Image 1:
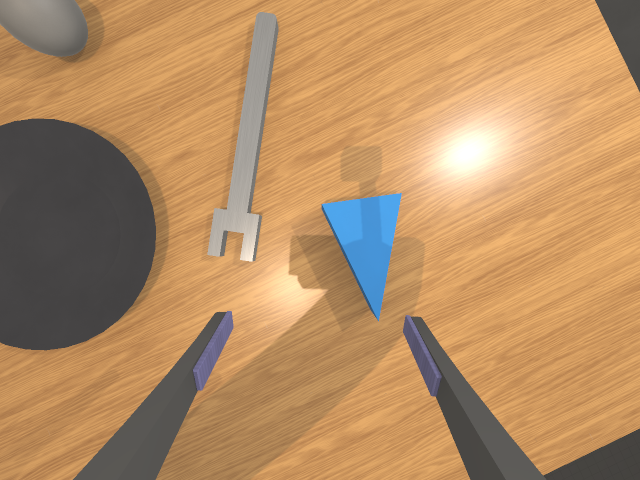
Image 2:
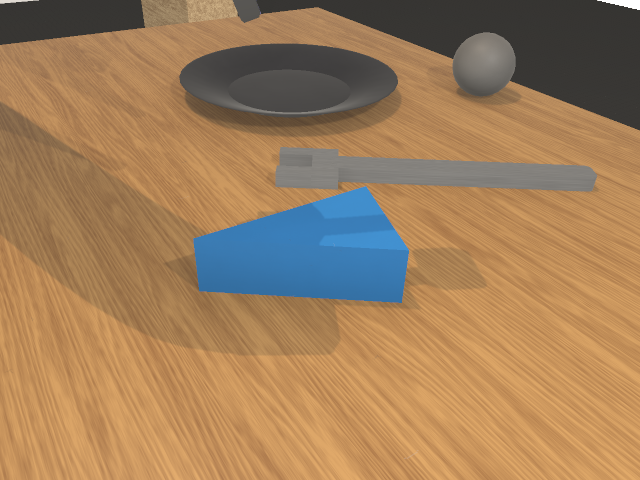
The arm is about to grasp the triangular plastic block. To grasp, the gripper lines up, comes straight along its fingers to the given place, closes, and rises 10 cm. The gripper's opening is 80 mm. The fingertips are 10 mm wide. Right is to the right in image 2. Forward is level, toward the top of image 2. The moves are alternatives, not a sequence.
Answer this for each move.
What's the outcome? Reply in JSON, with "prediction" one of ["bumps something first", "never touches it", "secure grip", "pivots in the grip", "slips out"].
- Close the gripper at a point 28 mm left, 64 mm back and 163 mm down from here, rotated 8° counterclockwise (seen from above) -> {"prediction": "bumps something first"}
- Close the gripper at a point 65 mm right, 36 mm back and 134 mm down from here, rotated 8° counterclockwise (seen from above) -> {"prediction": "secure grip"}
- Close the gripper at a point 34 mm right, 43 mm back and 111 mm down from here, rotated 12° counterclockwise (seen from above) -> {"prediction": "never touches it"}
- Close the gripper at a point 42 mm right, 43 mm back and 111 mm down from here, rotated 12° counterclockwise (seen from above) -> {"prediction": "never touches it"}
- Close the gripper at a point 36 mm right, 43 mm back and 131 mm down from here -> {"prediction": "secure grip"}
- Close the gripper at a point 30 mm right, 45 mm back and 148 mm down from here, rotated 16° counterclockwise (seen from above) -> {"prediction": "secure grip"}
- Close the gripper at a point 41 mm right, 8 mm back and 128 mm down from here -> {"prediction": "bumps something first"}
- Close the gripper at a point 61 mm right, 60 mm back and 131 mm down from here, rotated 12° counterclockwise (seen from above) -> {"prediction": "bumps something first"}
